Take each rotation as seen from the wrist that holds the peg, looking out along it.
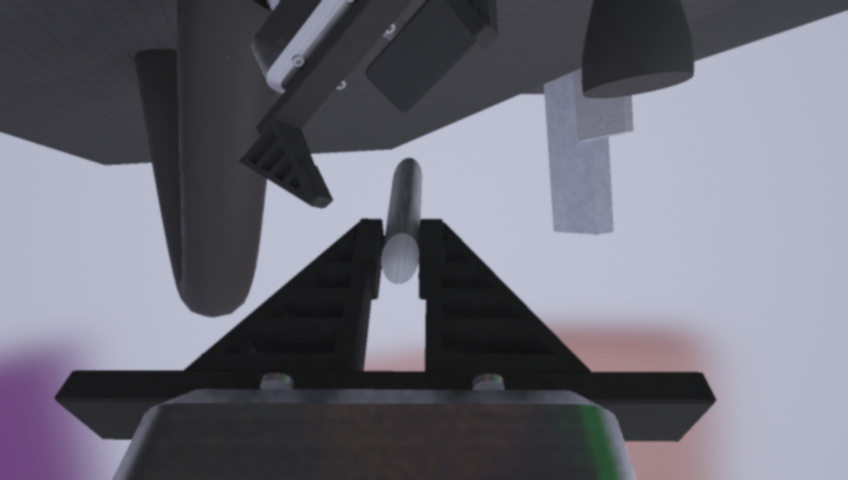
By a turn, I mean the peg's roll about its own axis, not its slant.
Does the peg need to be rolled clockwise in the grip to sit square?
No
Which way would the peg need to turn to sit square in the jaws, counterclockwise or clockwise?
Counterclockwise
